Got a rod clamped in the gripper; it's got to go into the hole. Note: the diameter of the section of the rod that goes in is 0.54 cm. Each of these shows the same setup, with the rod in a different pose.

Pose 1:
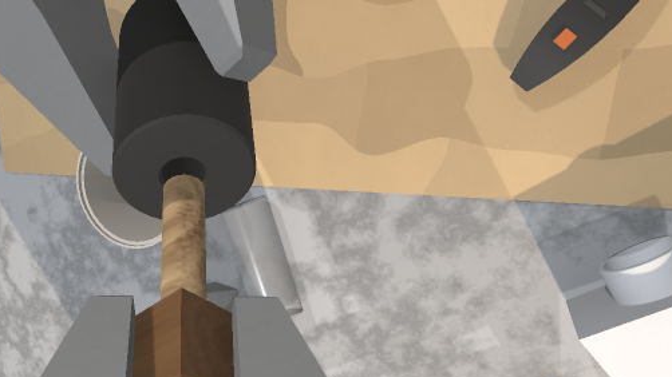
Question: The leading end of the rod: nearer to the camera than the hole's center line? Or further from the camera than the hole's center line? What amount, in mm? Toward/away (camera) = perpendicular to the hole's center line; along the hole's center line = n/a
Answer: Nearer, 0.1 mm

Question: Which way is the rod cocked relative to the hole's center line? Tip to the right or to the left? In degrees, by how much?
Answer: Right, 1 deg
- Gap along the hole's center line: 2.4 mm

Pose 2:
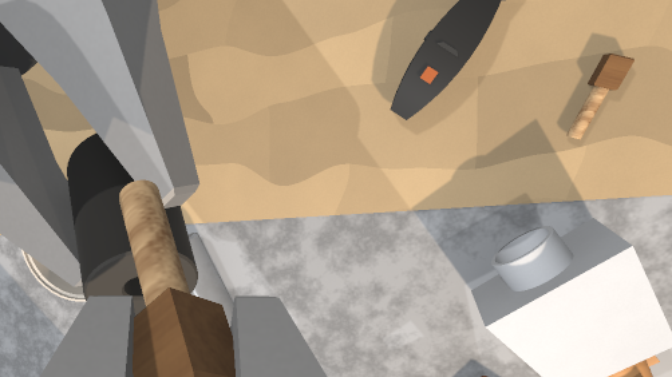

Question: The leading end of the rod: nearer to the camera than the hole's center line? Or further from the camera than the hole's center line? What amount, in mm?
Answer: Nearer, 21.0 mm

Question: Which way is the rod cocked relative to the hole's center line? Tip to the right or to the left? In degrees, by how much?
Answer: Left, 2 deg
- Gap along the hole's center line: 0.3 mm

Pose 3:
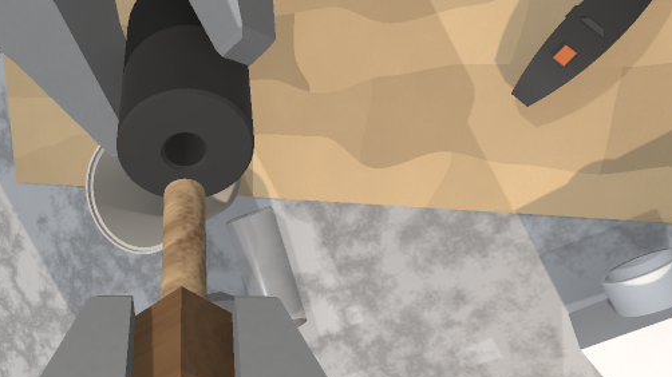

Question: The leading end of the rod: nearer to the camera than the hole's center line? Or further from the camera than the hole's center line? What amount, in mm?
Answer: 0.0 mm

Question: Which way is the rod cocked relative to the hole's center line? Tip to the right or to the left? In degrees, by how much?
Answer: 0 deg
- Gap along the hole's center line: 7.9 mm

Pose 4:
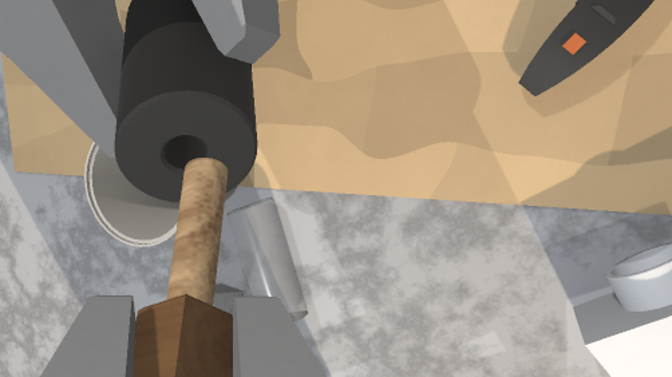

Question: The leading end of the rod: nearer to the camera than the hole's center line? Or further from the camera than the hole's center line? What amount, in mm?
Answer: Nearer, 2.7 mm

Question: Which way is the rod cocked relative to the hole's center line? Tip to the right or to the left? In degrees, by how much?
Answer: Right, 7 deg
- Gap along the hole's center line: 5.8 mm

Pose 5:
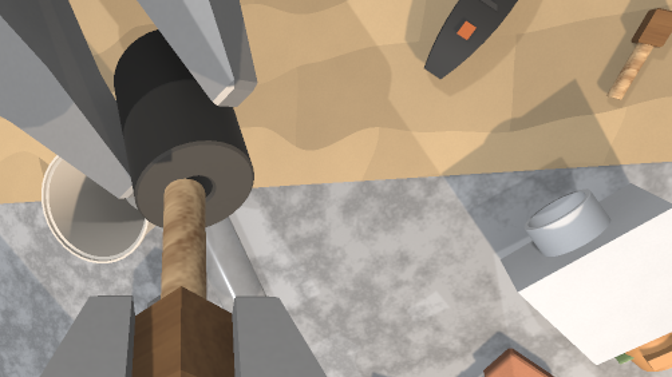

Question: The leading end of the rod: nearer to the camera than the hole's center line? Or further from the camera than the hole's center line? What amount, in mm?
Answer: Nearer, 10.9 mm

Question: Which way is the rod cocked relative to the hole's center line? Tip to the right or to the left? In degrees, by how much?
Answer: Right, 10 deg
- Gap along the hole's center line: 10.0 mm

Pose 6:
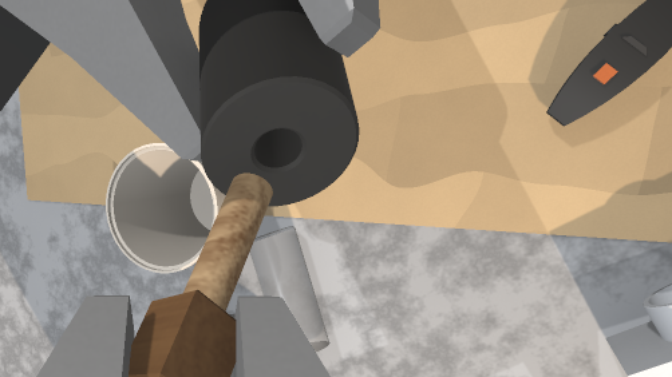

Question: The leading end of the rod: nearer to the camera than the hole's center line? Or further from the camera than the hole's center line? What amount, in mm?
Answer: Further, 3.1 mm

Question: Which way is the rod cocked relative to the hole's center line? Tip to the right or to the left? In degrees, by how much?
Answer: Right, 22 deg
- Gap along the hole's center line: 2.4 mm

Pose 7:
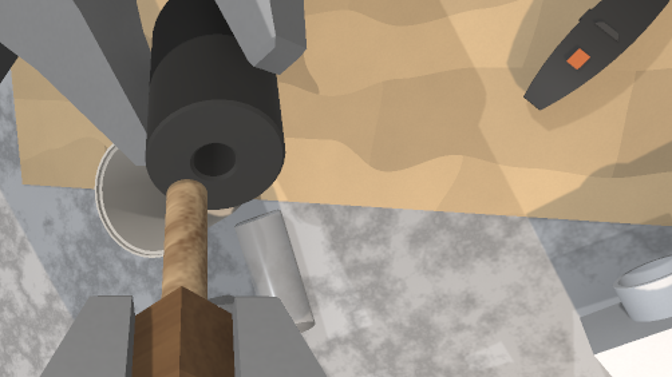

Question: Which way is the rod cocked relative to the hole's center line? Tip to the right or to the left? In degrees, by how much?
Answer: Right, 1 deg
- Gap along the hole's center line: 6.1 mm

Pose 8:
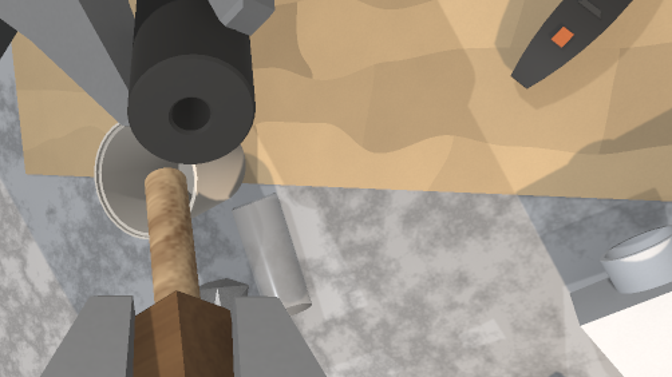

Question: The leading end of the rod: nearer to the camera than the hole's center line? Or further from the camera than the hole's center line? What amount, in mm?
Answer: Nearer, 3.7 mm

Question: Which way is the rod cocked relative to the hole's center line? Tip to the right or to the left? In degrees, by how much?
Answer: Left, 6 deg
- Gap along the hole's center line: 17.4 mm
